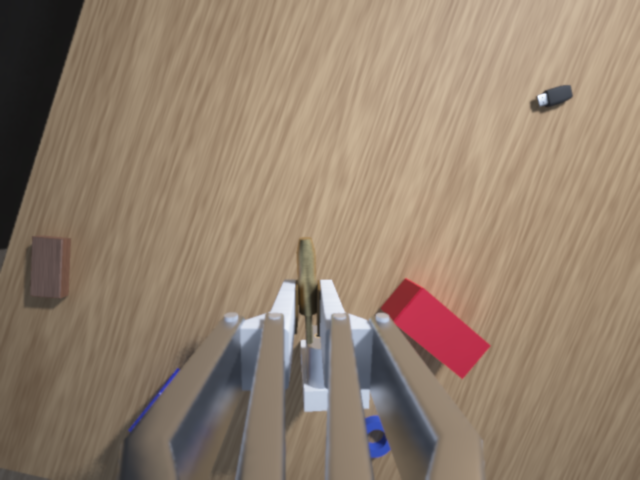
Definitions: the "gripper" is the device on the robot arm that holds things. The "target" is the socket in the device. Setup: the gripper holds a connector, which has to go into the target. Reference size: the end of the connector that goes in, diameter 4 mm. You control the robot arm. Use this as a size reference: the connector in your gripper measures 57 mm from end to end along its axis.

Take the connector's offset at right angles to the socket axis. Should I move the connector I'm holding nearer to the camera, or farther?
I should move it farther.

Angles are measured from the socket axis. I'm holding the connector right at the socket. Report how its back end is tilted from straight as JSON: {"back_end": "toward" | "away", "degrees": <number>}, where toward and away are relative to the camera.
{"back_end": "toward", "degrees": 8}

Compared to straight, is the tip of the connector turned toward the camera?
No

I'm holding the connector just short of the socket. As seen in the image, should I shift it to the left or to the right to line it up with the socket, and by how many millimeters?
To the right, 5.6 mm

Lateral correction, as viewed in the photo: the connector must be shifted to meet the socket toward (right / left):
Right

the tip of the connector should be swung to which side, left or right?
left

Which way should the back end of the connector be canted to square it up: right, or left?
It should be canted right.
